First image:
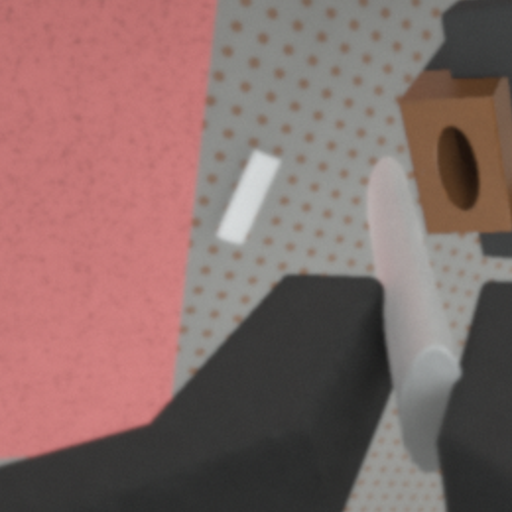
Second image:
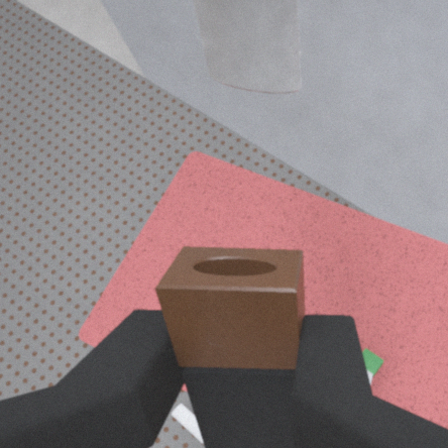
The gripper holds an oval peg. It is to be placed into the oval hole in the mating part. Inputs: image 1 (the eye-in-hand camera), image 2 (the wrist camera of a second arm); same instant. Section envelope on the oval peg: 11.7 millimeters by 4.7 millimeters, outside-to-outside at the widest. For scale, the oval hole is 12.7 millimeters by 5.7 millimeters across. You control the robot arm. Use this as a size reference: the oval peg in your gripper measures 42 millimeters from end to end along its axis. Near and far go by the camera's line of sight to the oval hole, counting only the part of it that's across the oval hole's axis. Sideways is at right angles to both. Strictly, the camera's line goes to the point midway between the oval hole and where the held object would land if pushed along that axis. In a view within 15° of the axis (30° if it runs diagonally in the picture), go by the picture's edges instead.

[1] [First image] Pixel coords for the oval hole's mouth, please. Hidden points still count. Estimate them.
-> (457, 170)
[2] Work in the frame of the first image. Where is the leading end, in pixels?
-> (388, 205)
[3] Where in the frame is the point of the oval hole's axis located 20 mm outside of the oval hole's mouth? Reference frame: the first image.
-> (430, 232)
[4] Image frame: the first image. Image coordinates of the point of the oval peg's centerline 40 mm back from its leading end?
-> (429, 398)
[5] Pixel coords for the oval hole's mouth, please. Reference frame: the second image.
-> (234, 265)
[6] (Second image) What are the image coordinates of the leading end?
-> (255, 82)
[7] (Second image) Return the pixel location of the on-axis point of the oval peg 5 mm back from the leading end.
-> (248, 32)
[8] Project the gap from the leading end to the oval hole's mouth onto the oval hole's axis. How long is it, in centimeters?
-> 2.3 cm
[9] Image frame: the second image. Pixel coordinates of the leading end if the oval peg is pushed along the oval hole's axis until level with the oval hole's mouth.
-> (270, 256)
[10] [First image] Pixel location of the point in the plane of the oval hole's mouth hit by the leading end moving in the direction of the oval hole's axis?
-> (427, 137)
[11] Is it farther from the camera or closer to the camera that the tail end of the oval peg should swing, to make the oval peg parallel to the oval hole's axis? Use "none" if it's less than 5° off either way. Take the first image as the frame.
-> farther
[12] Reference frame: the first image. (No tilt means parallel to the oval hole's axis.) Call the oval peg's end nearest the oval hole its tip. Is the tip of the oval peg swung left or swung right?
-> It's swung left.
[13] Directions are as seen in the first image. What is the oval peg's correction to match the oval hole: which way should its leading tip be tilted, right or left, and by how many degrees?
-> Right, 14 degrees
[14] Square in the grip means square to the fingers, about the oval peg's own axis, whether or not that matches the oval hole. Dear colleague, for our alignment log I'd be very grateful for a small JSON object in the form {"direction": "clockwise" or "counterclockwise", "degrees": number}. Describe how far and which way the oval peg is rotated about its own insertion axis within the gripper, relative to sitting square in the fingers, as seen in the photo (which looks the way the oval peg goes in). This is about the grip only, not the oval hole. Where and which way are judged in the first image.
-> {"direction": "clockwise", "degrees": 7}
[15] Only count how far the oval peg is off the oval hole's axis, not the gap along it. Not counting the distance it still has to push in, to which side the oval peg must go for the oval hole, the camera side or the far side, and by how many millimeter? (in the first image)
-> To the far side, 2 mm.
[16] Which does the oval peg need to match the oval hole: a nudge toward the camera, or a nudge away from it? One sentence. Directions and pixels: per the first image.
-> It needs a nudge away from the camera.
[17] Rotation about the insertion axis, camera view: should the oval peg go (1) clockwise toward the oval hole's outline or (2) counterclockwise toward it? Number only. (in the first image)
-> 2
